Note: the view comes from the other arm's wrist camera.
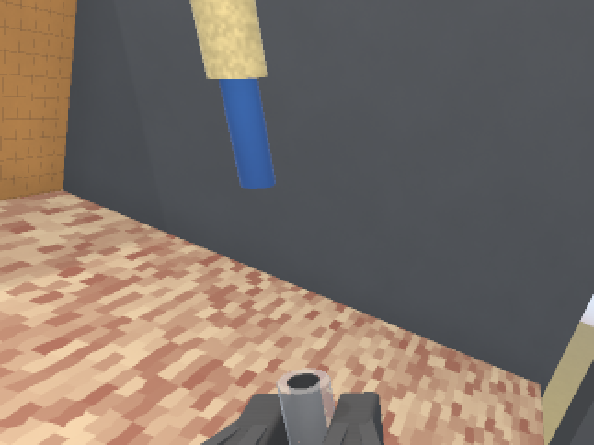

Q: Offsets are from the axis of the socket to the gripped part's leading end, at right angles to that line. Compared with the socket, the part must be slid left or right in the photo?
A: Right
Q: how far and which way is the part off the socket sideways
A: 1.3 mm left
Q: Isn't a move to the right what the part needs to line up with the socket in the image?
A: Yes
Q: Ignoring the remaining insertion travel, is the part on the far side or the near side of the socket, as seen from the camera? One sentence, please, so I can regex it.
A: It is on the near side.
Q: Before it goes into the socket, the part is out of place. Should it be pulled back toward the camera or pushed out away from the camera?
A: Pushed out
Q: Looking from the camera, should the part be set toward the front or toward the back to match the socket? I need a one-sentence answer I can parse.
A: It should be set toward the back.
